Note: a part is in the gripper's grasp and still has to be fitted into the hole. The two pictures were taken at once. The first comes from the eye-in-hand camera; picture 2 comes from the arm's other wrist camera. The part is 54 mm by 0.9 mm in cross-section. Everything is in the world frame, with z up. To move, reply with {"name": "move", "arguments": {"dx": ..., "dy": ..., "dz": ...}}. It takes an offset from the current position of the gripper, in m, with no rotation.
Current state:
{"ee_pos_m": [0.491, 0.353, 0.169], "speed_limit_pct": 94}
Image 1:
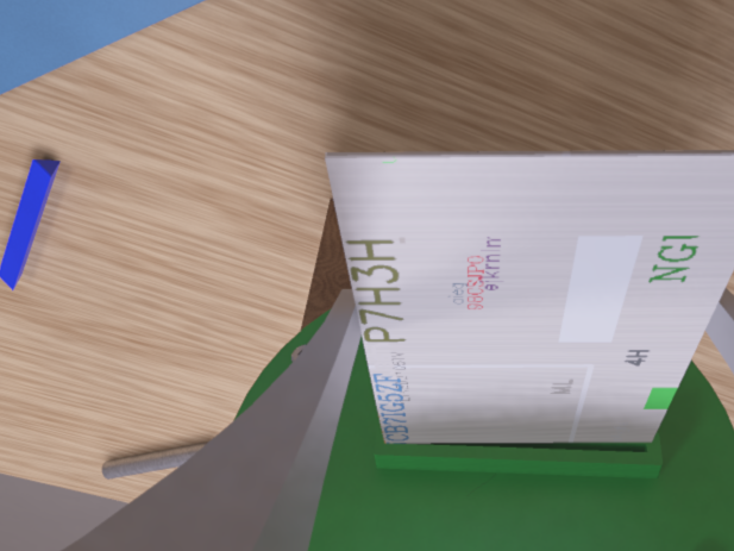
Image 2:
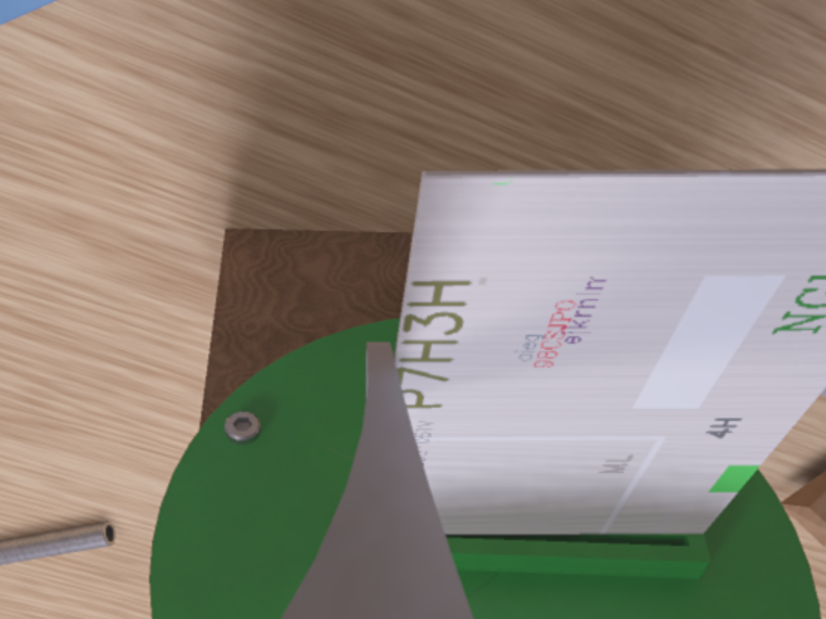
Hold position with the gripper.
{"name": "move", "arguments": {"dx": 0.000, "dy": 0.000, "dz": 0.000}}
